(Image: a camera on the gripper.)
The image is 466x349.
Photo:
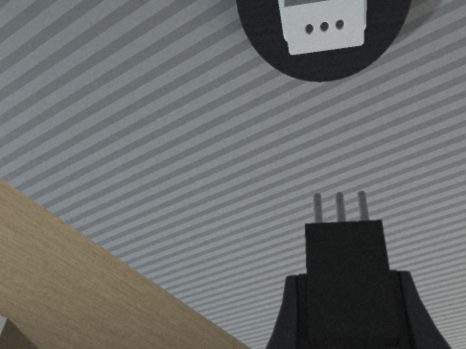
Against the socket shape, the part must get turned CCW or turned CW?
CCW
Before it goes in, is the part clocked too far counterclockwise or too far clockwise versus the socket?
clockwise
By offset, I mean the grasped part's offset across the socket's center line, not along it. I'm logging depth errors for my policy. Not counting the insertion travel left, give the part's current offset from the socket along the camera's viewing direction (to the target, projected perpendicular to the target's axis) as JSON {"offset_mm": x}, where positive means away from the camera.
{"offset_mm": -0.9}
